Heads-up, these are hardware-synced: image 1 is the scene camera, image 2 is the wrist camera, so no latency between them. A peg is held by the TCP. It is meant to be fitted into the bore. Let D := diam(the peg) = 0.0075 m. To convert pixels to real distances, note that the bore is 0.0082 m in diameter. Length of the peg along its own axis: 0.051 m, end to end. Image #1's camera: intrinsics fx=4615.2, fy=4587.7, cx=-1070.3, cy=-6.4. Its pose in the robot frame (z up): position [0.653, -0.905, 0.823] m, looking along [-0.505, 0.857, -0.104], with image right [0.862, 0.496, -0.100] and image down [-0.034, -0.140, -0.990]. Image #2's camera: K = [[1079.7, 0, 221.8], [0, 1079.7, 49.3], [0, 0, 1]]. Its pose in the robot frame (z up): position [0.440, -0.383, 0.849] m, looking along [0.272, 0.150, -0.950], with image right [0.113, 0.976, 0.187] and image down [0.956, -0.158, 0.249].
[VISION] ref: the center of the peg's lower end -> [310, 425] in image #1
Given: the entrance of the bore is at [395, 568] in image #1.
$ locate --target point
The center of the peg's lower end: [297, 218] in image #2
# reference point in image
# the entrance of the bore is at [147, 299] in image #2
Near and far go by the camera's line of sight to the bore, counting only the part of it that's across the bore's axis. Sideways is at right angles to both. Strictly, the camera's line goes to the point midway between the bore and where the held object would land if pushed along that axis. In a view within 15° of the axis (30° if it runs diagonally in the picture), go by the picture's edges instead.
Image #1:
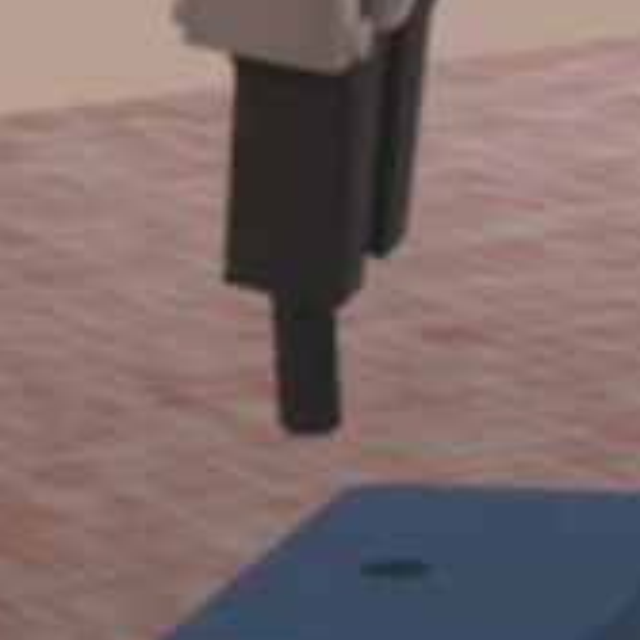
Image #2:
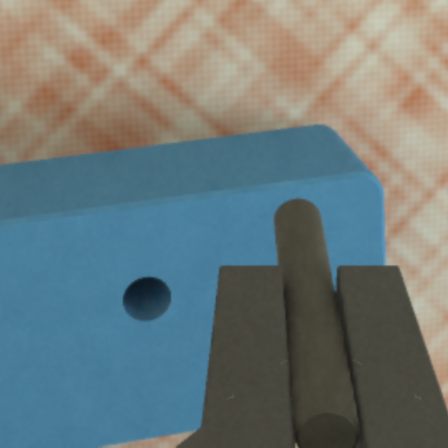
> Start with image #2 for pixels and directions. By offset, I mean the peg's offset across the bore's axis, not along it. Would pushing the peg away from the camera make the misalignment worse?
No
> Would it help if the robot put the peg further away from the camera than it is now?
Yes
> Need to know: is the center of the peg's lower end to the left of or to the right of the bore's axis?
right
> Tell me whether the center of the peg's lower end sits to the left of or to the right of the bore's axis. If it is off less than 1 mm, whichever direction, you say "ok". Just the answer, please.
right
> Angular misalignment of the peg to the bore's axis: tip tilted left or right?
right
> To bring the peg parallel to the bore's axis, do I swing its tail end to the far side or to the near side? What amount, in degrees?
0°
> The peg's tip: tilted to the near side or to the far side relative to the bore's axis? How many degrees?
0°
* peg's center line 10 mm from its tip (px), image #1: [305, 350]
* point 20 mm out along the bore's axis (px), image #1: [384, 399]
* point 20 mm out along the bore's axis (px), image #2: [163, 361]
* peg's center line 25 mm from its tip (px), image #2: [309, 306]
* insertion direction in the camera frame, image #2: [-0.19, -0.25, 0.95]
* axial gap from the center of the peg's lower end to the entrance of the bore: 11.2 mm
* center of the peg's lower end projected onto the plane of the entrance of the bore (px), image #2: [280, 191]
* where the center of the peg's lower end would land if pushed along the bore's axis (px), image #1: [316, 515]
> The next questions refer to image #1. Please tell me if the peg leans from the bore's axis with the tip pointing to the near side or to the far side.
far side
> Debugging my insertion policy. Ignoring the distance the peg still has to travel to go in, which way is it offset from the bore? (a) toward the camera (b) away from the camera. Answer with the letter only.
b
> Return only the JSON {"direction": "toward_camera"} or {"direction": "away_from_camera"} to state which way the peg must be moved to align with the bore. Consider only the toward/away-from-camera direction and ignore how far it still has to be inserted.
{"direction": "toward_camera"}
